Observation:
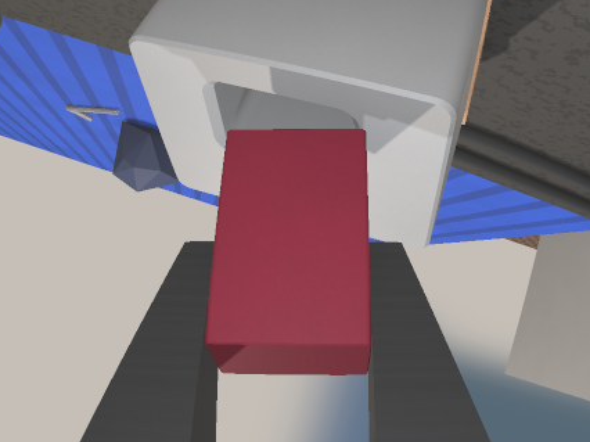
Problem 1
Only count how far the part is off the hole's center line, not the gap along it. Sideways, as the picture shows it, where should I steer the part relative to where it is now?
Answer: Further left
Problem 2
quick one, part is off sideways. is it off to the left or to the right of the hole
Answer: to the right
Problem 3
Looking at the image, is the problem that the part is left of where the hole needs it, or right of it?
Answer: It's right of it.
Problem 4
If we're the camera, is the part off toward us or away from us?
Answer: toward us
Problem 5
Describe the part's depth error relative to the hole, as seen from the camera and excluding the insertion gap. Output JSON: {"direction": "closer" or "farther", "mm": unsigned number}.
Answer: {"direction": "closer", "mm": 6.5}
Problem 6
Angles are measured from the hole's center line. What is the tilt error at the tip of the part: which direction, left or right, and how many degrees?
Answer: Left, 17.0°
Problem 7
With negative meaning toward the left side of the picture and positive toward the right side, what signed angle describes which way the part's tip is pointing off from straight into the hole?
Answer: -17.0°
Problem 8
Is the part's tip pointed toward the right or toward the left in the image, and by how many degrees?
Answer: Toward the left, 17.0°
